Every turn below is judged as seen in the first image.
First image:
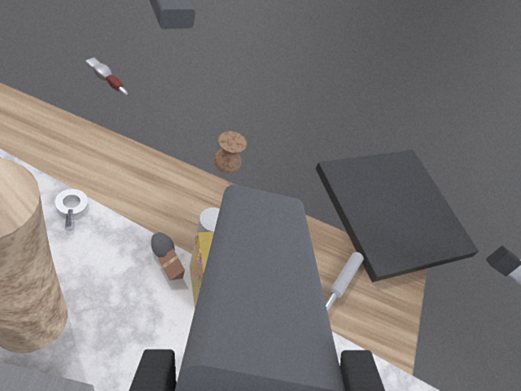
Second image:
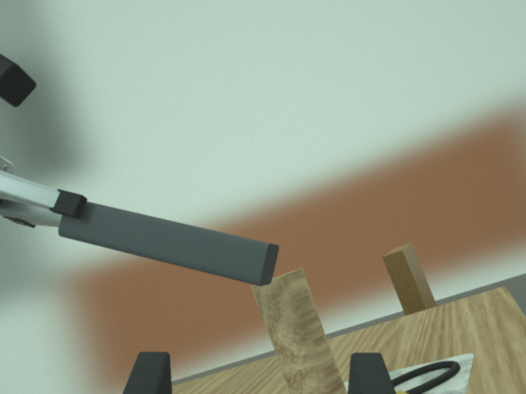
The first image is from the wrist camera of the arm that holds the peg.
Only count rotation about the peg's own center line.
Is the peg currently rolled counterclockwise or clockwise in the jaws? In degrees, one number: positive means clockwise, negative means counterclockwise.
13

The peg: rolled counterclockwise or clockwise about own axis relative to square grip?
Clockwise
